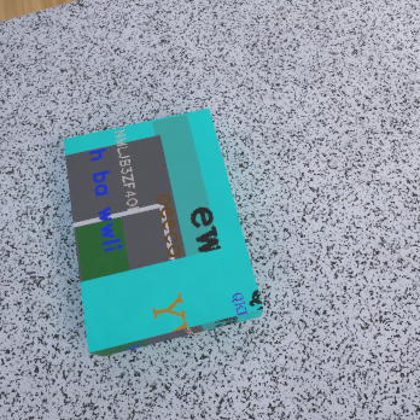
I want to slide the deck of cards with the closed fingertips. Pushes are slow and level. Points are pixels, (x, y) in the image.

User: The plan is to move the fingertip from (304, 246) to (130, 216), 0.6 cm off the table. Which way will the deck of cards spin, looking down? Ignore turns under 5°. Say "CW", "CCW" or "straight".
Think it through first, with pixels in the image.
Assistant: In the image, it goes mostly left.
The center of mass is at (159, 225).
The push's line passes through the center of mass.
Pushing left, through the center of mass, slides it with almost no turn.
Answer: straight
